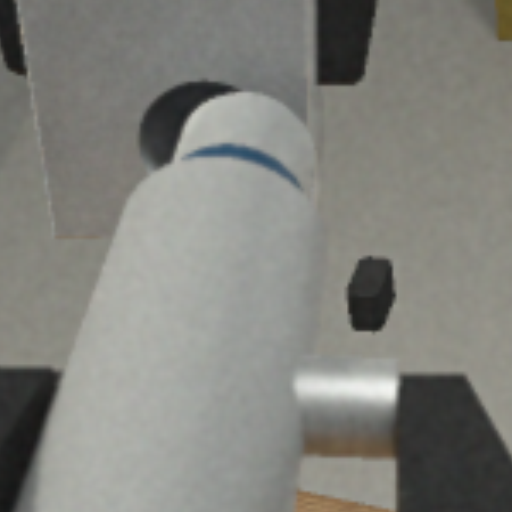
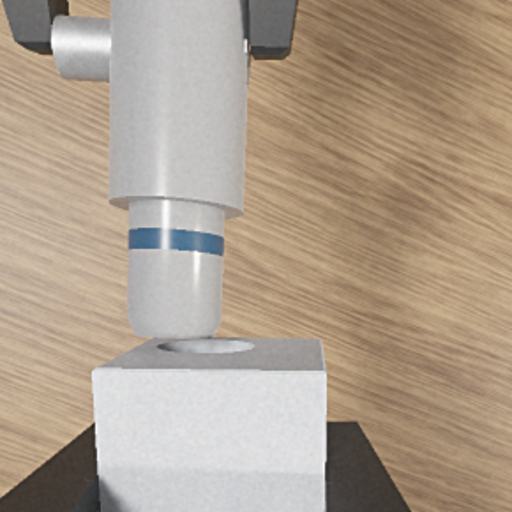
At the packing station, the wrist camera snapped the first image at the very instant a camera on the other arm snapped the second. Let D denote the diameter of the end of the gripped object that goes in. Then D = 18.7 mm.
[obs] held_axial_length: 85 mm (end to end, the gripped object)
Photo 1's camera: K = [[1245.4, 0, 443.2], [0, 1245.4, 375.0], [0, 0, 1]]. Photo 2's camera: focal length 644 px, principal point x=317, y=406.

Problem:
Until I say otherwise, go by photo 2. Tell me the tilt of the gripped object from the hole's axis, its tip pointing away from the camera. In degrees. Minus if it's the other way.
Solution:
-5

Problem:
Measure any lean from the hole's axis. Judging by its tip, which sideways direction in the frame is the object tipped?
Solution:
Left

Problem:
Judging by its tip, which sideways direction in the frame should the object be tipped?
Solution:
Right
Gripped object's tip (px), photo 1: x=251, y=140
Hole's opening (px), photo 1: x=210, y=147
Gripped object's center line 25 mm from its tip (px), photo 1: x=226, y=244
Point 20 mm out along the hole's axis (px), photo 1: x=191, y=215
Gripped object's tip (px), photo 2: x=174, y=337
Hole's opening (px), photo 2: x=206, y=346
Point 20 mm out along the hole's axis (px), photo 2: x=204, y=246
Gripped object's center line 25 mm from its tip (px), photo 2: x=177, y=210
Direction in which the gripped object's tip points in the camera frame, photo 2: [-0.05, 0.99, 0.13]
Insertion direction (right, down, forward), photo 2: [-0.02, 0.97, 0.23]
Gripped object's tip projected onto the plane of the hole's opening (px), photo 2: x=174, y=347
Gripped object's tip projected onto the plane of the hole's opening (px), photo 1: x=252, y=134
